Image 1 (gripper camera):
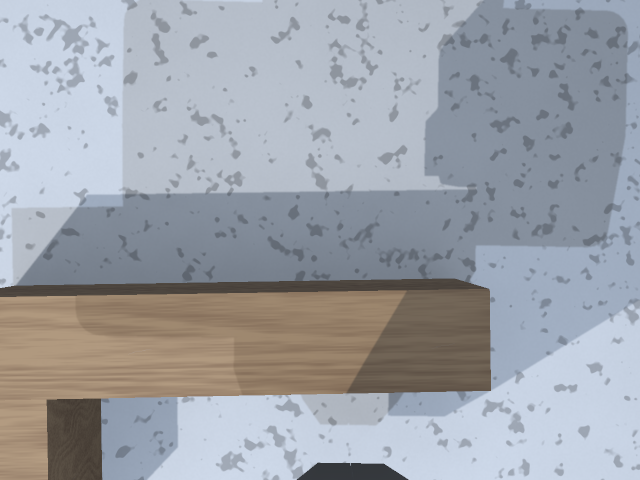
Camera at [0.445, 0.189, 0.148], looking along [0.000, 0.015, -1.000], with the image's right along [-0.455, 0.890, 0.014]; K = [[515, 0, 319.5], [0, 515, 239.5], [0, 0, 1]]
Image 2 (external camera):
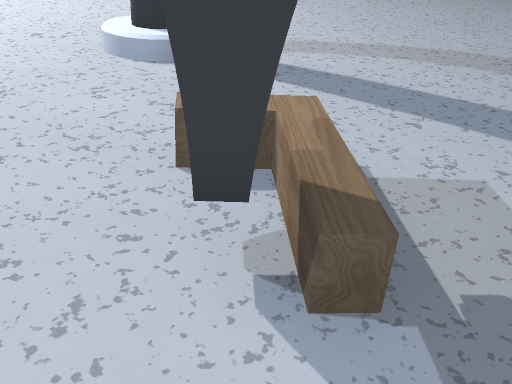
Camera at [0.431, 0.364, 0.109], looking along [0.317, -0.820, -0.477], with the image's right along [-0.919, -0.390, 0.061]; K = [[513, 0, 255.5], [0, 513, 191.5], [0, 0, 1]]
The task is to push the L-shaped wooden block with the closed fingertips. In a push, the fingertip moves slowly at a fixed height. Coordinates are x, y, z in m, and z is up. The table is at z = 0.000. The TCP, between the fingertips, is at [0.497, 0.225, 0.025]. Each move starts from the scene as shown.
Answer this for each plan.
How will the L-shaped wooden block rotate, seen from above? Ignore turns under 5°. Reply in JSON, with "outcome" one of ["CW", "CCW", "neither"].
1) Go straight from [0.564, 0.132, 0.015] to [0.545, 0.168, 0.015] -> {"outcome": "CCW"}
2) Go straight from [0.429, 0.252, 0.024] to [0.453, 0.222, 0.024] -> {"outcome": "neither"}
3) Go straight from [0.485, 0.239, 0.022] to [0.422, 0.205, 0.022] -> {"outcome": "CCW"}
